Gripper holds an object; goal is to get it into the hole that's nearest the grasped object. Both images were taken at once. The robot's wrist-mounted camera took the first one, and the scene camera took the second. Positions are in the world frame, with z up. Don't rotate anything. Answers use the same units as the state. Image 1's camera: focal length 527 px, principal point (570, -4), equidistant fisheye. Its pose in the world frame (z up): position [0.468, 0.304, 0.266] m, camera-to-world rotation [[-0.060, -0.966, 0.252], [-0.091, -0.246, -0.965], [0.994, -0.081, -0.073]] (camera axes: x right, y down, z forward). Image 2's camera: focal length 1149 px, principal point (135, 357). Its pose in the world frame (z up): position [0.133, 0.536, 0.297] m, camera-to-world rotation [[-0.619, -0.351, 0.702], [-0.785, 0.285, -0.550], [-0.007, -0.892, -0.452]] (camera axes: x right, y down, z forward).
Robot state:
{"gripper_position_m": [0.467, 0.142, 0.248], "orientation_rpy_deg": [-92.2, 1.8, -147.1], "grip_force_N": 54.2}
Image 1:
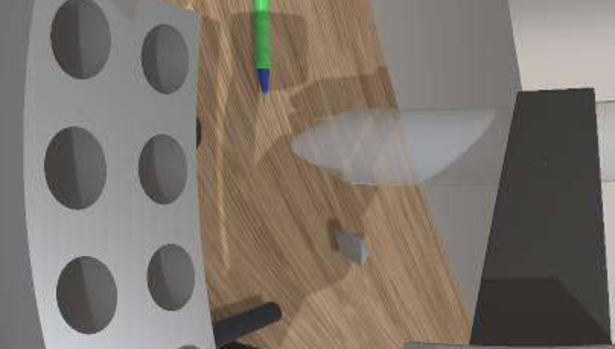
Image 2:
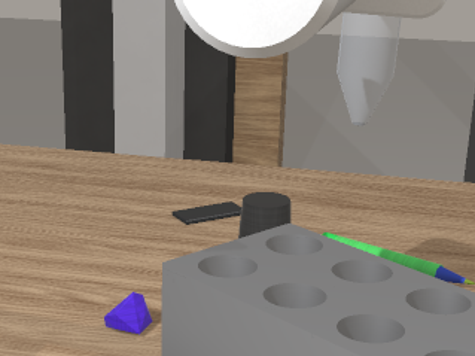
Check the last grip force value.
54.2 N
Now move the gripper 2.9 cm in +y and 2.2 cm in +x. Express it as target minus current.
[0.022, 0.029, 0.000]
